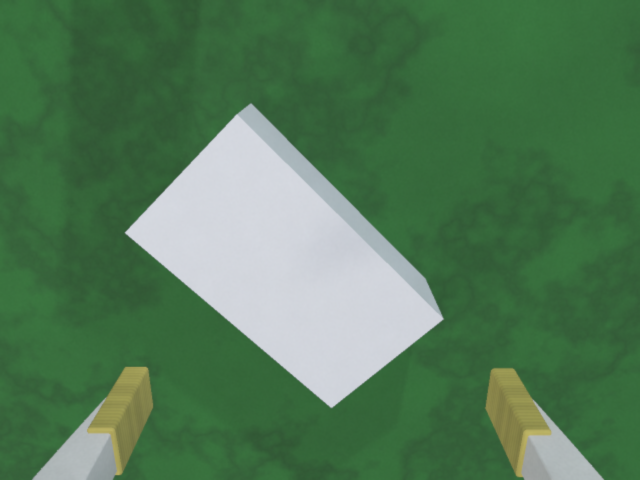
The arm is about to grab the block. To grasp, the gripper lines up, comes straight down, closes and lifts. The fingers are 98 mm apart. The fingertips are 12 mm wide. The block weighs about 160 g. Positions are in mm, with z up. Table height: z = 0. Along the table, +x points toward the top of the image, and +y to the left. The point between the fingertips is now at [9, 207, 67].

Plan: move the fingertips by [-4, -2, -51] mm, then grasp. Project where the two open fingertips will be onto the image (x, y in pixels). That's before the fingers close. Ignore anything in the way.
[197, 314] and [450, 315]

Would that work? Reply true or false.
false

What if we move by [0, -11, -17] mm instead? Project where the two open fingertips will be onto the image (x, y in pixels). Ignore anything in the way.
[200, 353] and [504, 355]

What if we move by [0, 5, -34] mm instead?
[167, 327] and [444, 328]

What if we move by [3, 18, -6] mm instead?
[96, 366] and [422, 368]

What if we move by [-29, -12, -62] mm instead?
[232, 354] and [463, 355]

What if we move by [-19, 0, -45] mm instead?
[193, 356] and [446, 357]

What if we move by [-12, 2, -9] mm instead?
[157, 400] and [468, 401]
